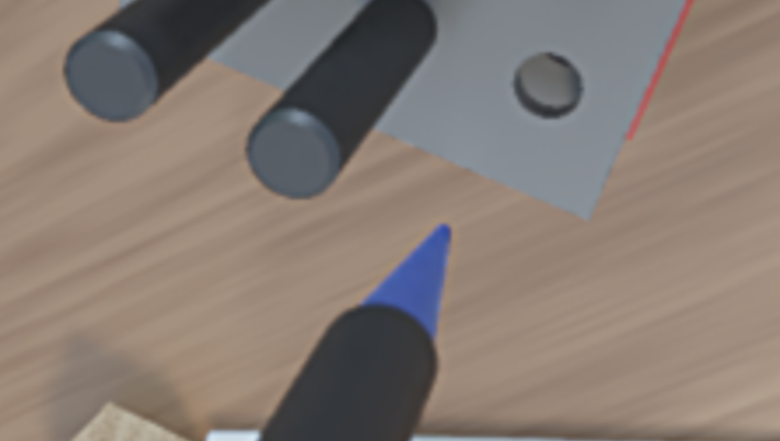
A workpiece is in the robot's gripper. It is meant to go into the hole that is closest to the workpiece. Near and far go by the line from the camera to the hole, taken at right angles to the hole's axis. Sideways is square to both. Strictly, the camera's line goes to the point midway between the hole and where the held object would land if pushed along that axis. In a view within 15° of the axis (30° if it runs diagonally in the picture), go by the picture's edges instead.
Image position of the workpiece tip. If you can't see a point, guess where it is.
(443, 231)
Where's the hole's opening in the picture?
(548, 86)
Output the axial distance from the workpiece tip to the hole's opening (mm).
42.4
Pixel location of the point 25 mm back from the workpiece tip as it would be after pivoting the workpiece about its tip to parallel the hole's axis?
(383, 344)
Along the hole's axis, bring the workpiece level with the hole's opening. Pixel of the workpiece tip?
(516, 96)
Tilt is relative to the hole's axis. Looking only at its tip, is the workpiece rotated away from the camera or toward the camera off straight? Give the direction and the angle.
Away from the camera, 11°
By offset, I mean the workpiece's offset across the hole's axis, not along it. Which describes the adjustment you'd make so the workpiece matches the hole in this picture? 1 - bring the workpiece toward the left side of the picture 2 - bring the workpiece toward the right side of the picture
2
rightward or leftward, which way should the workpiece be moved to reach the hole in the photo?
rightward
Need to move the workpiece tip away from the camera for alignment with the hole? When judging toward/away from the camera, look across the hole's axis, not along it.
No
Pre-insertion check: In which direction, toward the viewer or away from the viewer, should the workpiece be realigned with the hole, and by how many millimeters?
Toward the viewer, 3.9 mm
